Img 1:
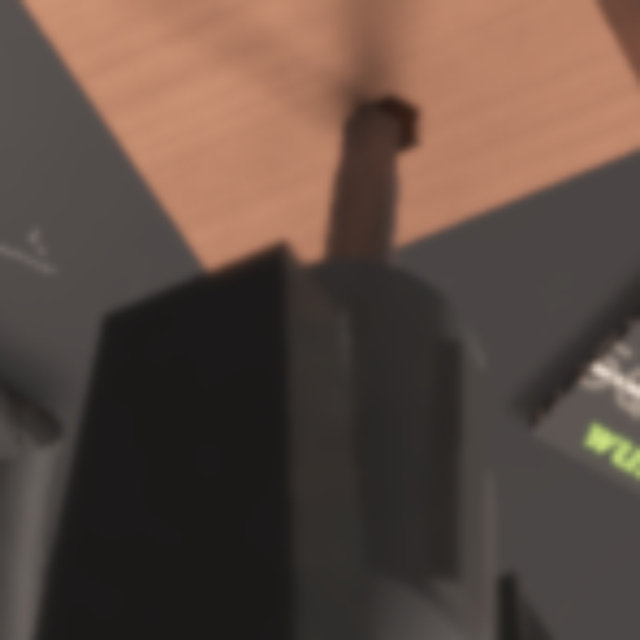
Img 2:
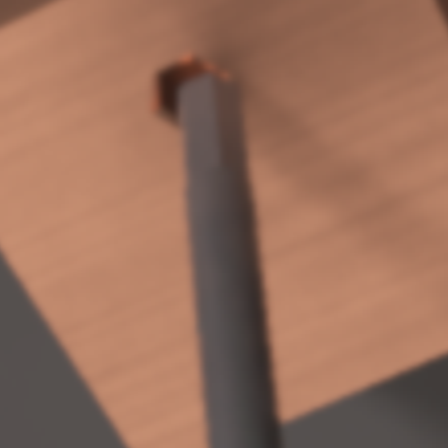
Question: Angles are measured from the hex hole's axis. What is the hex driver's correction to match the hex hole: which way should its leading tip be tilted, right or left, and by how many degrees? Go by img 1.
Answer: Left, 3 degrees

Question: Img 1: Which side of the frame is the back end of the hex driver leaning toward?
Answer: Left

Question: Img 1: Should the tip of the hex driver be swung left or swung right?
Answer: It should be swung left.

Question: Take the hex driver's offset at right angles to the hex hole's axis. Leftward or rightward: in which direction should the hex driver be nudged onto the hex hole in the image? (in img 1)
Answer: Rightward

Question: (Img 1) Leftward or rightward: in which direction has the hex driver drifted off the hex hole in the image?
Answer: Leftward

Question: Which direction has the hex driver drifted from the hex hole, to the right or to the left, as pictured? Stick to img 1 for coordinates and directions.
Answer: It has drifted to the left.

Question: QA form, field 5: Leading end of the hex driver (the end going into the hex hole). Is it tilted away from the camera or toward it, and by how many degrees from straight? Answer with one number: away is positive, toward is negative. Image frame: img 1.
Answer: 15°

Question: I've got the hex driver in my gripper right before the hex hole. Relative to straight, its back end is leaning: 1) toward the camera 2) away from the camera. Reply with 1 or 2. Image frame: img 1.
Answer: 1
